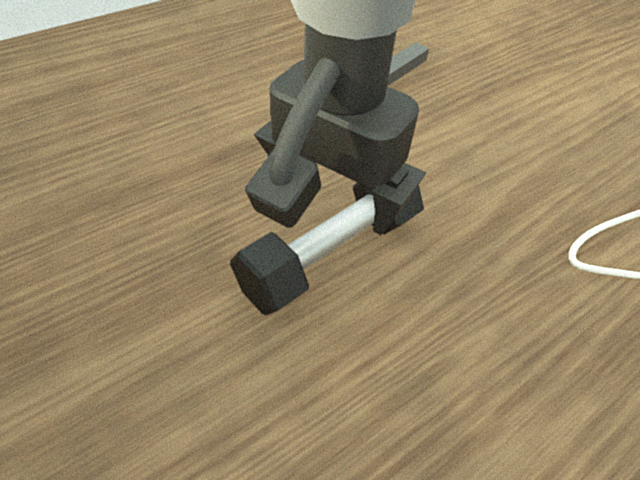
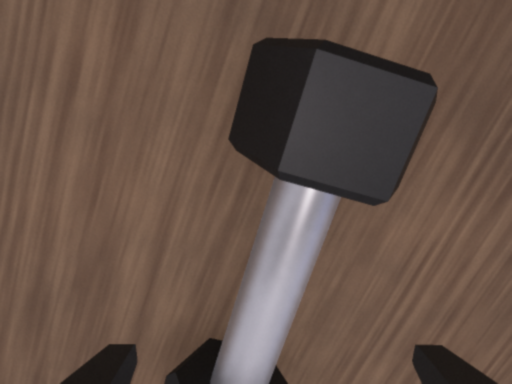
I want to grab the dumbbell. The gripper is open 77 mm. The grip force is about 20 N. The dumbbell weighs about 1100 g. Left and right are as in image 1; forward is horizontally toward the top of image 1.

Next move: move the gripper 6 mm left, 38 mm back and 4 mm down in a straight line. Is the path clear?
Yes
